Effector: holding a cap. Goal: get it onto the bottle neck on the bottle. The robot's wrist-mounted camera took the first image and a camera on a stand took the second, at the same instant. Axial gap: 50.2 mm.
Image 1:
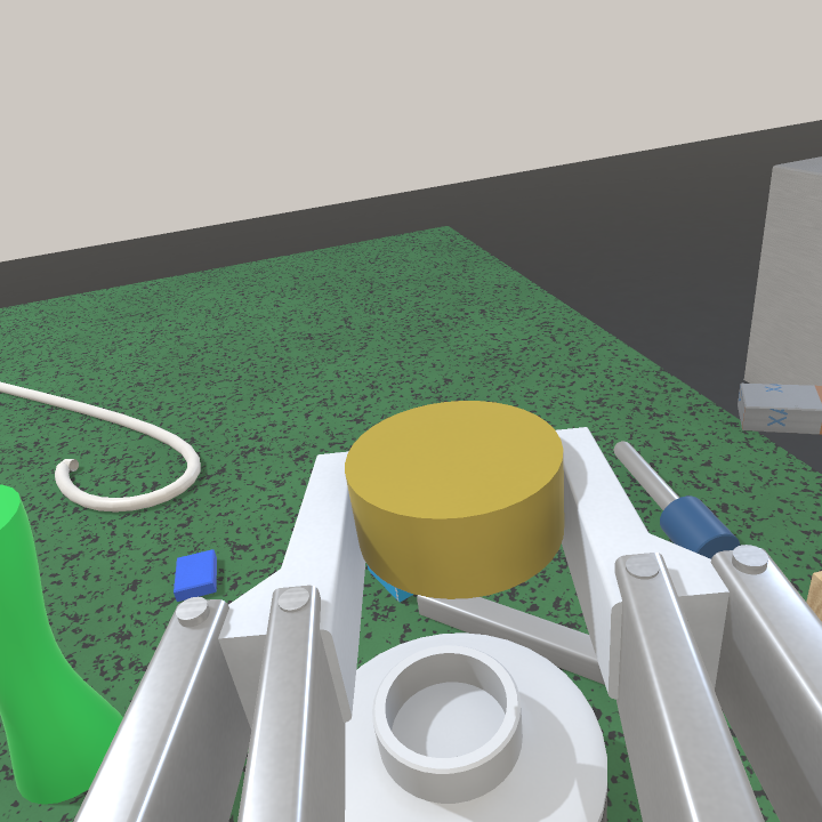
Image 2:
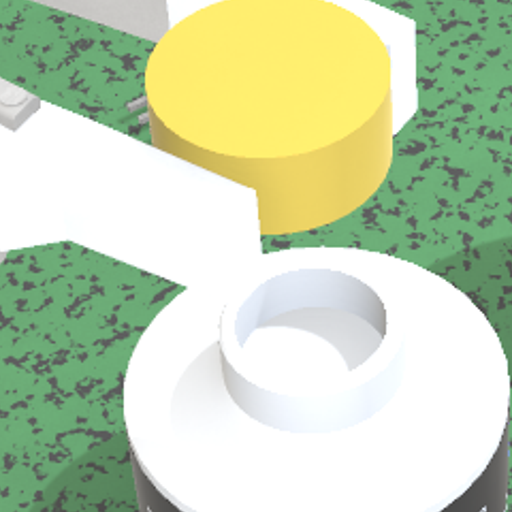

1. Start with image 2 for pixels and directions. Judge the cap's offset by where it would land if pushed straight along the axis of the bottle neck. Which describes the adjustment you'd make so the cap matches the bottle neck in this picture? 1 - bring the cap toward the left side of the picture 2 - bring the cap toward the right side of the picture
2

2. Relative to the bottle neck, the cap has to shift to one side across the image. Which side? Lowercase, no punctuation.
right

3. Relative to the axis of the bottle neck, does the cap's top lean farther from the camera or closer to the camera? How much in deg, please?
0°

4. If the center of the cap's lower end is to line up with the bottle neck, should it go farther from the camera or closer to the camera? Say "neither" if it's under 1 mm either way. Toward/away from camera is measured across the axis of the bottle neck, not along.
Farther

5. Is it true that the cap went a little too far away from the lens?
No
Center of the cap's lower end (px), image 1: (460, 527)
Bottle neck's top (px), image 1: (445, 701)
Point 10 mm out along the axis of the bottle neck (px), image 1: (441, 672)
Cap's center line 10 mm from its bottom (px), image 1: (455, 485)
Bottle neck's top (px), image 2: (311, 323)
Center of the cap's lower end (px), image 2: (273, 150)
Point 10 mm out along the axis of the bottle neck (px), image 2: (308, 286)
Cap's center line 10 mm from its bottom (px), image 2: (270, 106)
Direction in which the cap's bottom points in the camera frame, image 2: [0.04, 0.67, 0.74]
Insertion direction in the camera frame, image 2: [0.05, 0.67, 0.74]
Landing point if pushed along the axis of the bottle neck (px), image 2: (290, 350)
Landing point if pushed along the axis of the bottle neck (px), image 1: (478, 696)

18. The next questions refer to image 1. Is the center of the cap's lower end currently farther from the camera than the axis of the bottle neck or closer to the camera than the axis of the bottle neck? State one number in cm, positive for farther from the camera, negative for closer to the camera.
+0.03

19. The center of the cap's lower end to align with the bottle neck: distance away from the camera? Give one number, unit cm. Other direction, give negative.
-0.03
